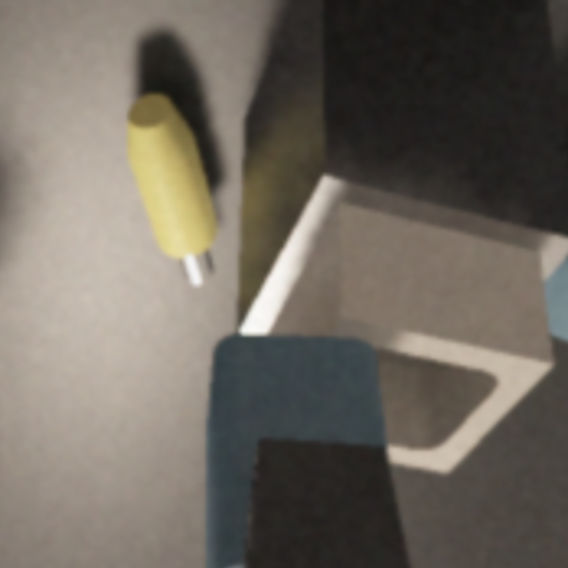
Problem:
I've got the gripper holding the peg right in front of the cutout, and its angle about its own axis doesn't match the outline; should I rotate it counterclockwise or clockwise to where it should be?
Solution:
Rotate it 13° clockwise.
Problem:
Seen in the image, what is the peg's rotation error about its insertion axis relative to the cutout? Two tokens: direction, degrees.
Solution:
anticlockwise 13
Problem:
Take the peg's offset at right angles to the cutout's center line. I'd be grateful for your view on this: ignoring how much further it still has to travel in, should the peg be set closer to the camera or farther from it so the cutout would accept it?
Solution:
farther
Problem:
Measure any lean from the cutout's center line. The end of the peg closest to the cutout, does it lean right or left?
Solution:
It leans left.
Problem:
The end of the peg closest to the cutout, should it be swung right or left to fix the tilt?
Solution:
It should be swung right.
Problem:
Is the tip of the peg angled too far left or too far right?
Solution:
Too far left
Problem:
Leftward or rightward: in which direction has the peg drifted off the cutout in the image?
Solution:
Leftward
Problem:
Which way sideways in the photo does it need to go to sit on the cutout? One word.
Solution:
right
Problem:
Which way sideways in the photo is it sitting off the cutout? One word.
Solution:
left
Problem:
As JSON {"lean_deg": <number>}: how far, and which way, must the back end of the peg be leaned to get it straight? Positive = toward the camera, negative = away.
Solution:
{"lean_deg": -10}
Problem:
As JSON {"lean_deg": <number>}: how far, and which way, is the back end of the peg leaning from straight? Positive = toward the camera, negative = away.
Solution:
{"lean_deg": 10}
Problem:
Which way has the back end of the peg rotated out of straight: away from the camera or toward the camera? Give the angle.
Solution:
Toward the camera, 10°
